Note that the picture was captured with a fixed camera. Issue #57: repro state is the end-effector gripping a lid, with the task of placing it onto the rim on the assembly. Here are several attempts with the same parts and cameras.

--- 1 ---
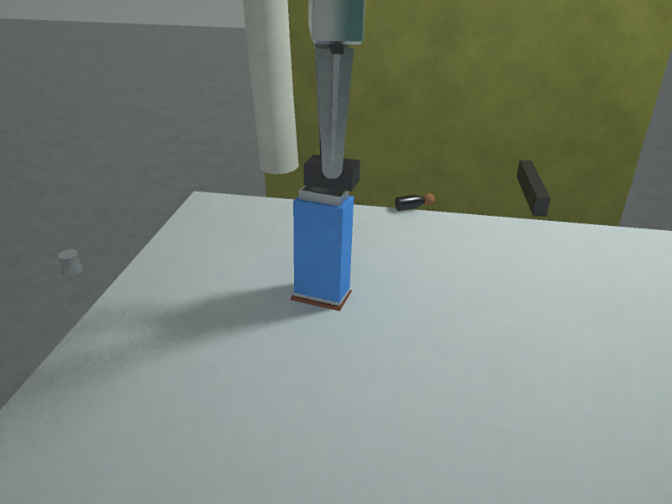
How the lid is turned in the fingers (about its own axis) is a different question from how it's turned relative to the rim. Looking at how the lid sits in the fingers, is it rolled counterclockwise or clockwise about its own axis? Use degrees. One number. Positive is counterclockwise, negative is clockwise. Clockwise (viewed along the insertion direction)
-20
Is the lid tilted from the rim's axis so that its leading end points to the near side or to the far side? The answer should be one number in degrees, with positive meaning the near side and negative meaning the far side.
0
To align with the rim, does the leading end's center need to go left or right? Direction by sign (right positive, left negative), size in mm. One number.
-6.4
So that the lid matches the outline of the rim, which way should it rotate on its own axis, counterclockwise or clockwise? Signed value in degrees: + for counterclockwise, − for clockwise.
-4
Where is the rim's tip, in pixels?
(324, 189)
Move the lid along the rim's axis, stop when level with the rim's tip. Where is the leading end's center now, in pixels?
(331, 190)
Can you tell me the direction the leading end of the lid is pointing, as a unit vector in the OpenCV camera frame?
[-0.03, 0.88, 0.47]
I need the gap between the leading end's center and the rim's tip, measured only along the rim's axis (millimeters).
6.5 mm

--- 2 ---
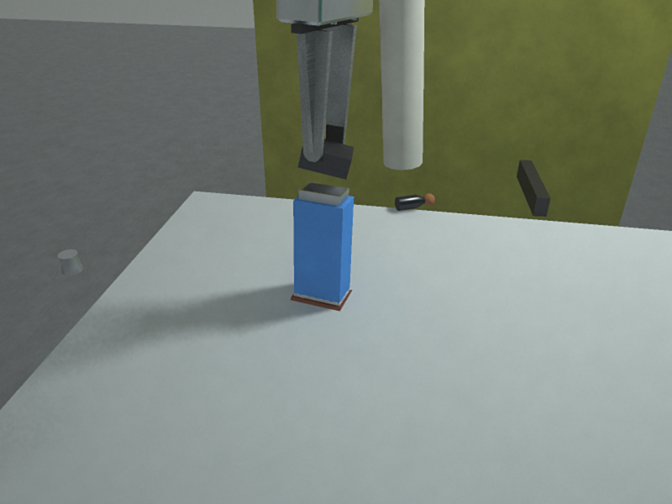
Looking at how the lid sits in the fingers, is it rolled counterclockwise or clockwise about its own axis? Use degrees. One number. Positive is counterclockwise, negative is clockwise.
22
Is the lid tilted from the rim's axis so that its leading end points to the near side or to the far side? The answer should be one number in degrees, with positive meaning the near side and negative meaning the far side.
-9
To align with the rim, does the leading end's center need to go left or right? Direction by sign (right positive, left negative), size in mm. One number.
0.6
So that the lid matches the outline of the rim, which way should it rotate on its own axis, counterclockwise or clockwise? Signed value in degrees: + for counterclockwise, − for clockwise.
-16
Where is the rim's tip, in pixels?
(324, 189)
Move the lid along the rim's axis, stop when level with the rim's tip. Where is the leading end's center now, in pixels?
(323, 186)
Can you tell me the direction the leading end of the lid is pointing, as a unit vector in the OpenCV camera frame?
[-0.22, 0.78, 0.58]
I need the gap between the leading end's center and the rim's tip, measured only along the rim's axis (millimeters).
17.6 mm

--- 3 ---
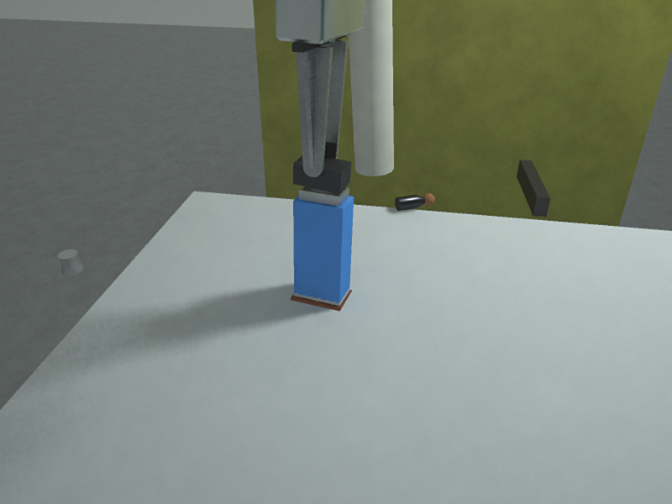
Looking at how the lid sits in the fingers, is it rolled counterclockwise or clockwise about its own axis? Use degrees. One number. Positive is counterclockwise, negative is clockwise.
0
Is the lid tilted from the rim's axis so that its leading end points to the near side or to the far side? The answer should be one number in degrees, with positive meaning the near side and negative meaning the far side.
-4
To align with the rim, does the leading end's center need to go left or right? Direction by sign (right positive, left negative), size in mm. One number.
2.0
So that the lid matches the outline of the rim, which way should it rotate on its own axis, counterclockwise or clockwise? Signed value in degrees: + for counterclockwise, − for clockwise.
0
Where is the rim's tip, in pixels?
(324, 189)
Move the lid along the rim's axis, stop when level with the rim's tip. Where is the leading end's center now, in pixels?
(321, 191)
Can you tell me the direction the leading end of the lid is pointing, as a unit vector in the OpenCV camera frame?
[-0.06, 0.85, 0.53]
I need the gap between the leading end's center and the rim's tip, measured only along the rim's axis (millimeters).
7.1 mm

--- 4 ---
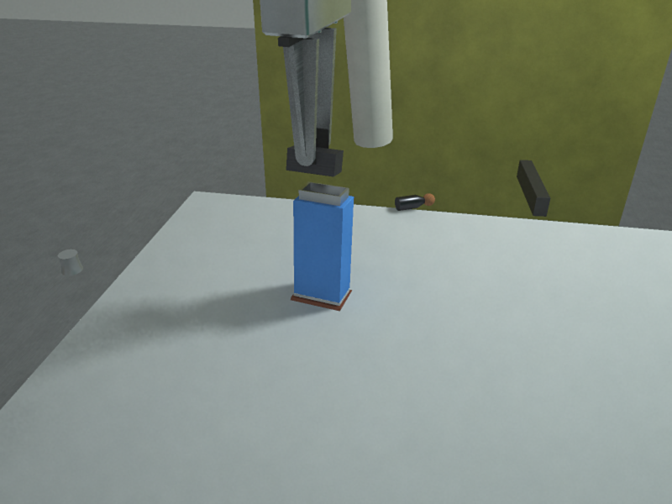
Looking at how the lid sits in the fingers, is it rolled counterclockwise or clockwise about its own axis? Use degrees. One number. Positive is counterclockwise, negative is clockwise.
5
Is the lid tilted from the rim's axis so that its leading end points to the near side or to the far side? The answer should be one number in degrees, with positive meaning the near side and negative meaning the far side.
10
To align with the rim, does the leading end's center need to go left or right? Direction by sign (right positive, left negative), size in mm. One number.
8.6
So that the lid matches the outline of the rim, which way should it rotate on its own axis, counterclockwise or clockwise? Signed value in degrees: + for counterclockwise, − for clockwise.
-5
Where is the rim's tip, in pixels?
(324, 189)
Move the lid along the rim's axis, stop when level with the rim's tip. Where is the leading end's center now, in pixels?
(314, 187)
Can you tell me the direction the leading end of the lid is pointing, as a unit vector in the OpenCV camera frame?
[-0.09, 0.95, 0.31]
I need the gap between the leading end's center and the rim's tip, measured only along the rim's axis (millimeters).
14.3 mm

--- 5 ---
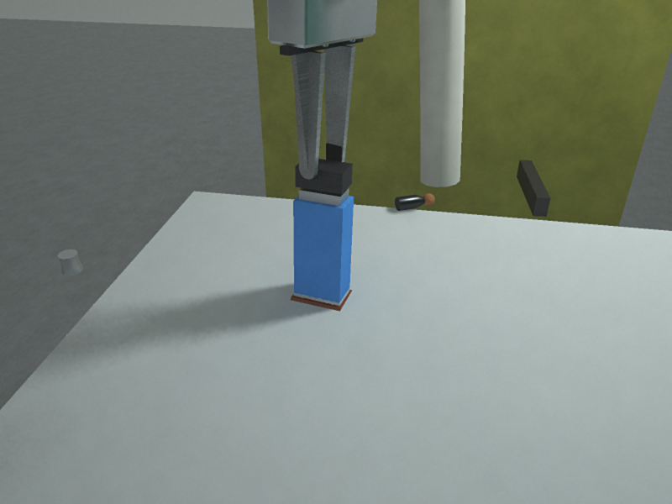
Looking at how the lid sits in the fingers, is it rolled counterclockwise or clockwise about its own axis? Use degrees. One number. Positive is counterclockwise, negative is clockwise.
16
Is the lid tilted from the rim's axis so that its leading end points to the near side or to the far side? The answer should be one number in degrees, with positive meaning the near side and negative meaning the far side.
0
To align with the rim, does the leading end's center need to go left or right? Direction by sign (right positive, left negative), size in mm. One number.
0.2
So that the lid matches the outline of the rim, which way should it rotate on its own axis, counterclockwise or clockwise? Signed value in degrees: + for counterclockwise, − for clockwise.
0
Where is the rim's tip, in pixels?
(324, 189)
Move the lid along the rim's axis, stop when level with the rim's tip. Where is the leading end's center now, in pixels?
(323, 189)
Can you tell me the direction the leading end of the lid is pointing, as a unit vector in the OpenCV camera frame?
[-0.02, 0.88, 0.48]
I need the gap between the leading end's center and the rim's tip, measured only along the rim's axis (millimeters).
3.0 mm

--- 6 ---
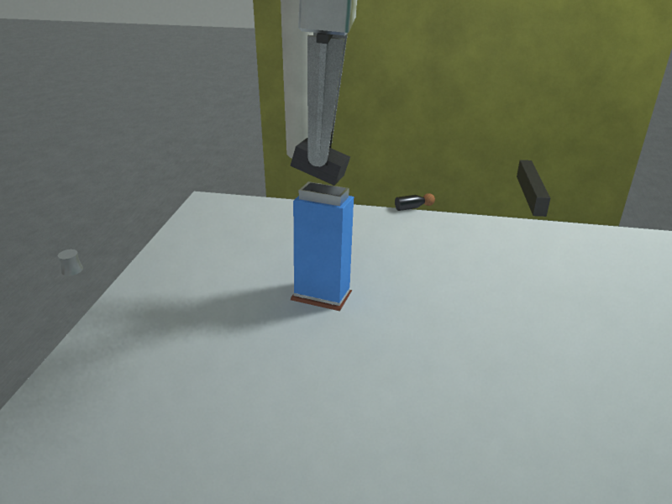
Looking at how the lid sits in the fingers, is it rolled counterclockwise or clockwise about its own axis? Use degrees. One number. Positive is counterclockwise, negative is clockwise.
-14
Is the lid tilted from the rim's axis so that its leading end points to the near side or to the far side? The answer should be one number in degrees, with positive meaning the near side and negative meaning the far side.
-6
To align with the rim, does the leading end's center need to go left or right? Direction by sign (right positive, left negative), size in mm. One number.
5.8
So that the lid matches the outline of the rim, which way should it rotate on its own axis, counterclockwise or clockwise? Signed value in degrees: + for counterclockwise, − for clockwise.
-1
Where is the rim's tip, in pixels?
(324, 189)
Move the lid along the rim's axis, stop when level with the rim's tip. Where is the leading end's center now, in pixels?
(317, 185)
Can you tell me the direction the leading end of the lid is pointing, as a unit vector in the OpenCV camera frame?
[-0.29, 0.79, 0.54]
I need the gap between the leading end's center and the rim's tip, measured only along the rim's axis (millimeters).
13.0 mm

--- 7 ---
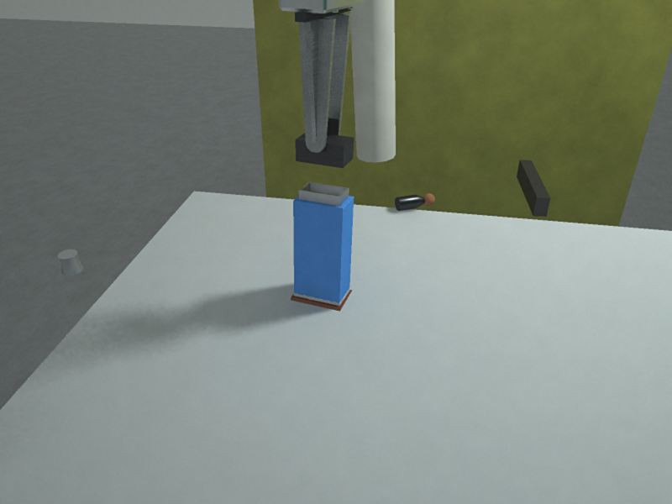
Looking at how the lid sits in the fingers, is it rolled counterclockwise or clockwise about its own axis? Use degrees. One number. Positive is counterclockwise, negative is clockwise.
0
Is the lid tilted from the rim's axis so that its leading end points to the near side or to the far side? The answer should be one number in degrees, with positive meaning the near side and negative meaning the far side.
0
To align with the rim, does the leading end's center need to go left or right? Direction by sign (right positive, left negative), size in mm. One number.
0.0
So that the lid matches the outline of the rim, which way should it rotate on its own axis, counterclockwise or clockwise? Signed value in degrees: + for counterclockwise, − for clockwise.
0
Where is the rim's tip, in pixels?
(324, 189)
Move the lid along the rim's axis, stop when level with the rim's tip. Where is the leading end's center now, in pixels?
(324, 189)
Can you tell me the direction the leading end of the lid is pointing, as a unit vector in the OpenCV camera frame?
[-0.03, 0.88, 0.47]
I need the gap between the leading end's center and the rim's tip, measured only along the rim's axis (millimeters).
25.5 mm
